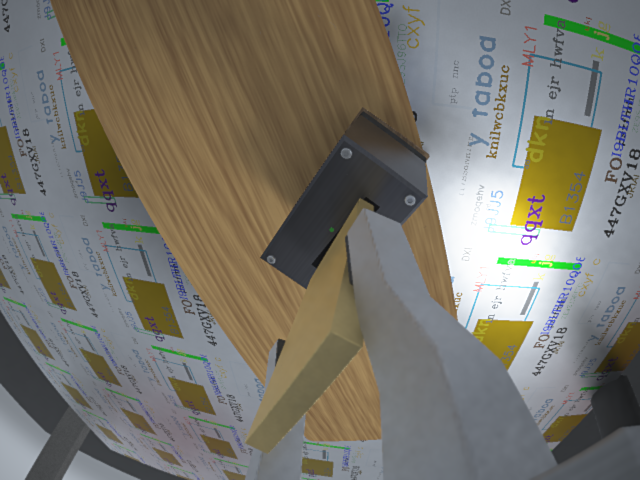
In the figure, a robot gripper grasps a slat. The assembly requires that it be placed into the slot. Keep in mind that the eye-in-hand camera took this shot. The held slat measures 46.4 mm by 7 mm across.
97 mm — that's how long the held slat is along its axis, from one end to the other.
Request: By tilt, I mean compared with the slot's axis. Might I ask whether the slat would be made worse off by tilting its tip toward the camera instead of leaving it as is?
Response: No
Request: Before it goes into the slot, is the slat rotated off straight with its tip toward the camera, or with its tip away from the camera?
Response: It's rotated with its tip away from the camera.
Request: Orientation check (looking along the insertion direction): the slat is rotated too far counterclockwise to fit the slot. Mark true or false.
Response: True
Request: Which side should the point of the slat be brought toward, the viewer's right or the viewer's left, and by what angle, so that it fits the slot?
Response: The viewer's right, 2°
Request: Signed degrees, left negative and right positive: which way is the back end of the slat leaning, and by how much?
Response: +2°
